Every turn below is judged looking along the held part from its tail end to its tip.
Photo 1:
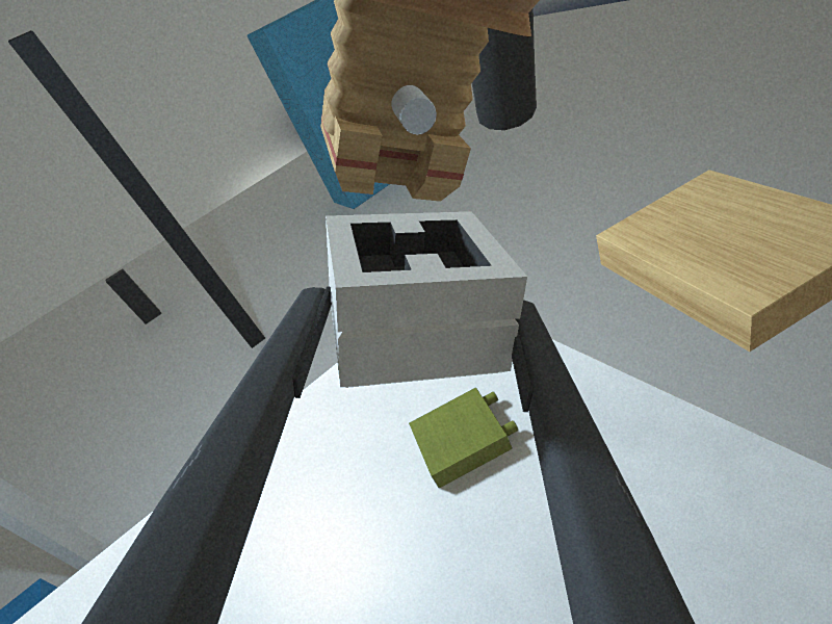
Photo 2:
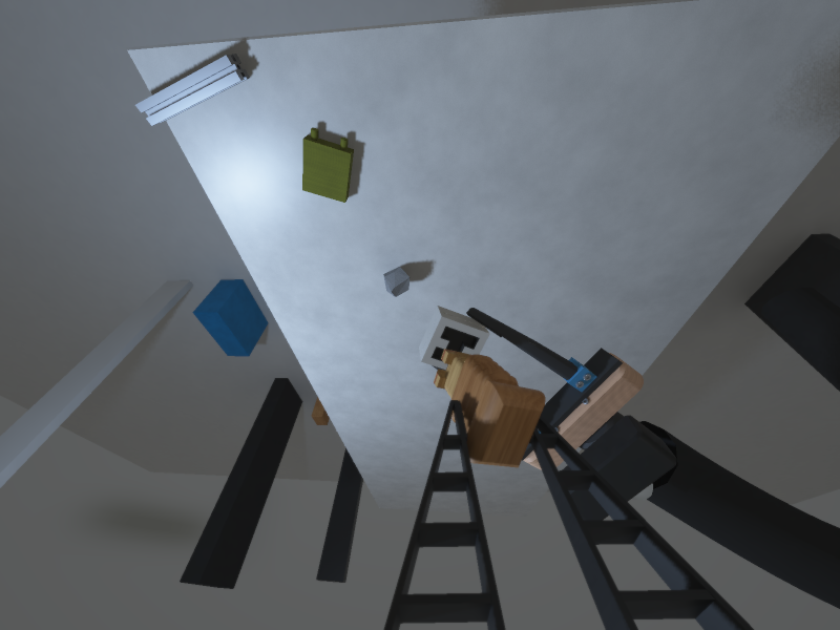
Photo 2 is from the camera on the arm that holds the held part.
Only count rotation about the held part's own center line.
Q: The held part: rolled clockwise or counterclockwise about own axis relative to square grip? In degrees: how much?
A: clockwise, 17.6°

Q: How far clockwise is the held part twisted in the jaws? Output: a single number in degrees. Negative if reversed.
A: 17.6

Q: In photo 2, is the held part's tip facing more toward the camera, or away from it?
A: away
